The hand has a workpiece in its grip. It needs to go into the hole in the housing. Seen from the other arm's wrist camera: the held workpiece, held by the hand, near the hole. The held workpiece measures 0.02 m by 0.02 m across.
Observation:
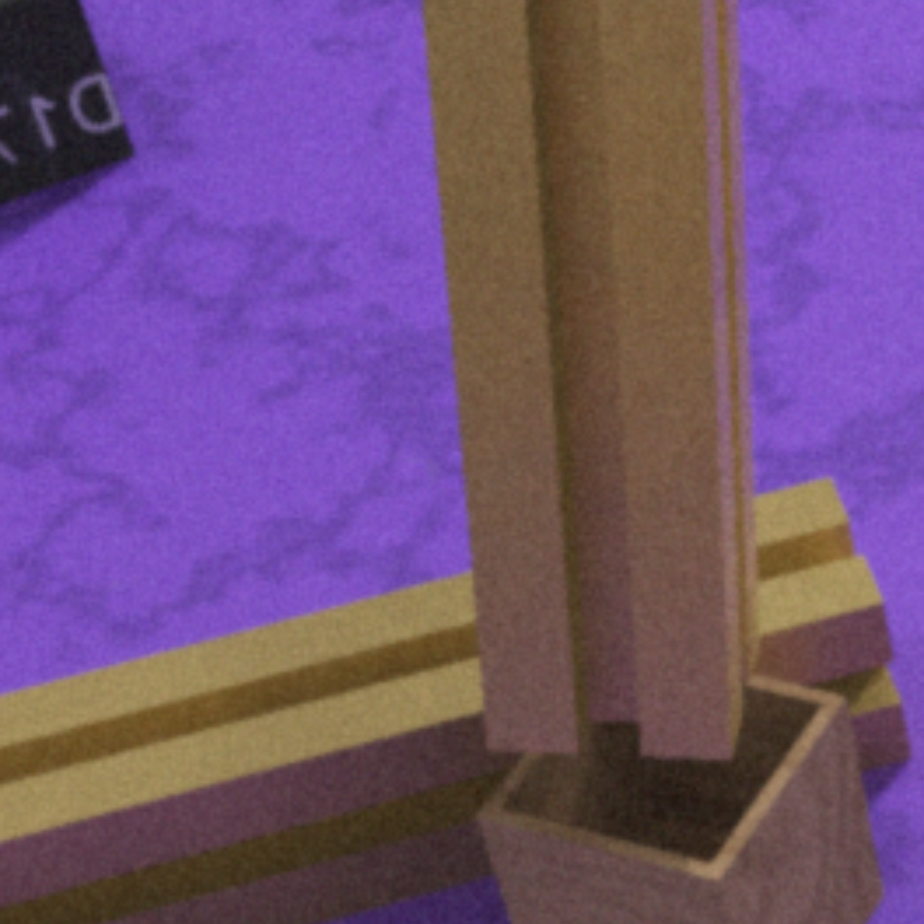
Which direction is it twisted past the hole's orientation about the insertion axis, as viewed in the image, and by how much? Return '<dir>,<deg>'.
counterclockwise,23

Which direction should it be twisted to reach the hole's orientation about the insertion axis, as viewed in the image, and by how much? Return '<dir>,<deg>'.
clockwise,23

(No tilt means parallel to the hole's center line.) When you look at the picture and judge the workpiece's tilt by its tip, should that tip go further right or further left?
The tip should go further right.

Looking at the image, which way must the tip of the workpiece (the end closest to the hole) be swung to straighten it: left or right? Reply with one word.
right

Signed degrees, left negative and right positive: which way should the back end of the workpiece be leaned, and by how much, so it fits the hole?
-10°

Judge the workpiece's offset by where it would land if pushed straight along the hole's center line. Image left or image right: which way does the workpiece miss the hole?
Image left

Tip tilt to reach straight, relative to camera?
11° away from the camera.

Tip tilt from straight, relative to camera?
11° toward the camera.

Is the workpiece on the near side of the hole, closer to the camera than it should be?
No

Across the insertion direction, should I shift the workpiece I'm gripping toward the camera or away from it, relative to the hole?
I should shift it toward the camera.
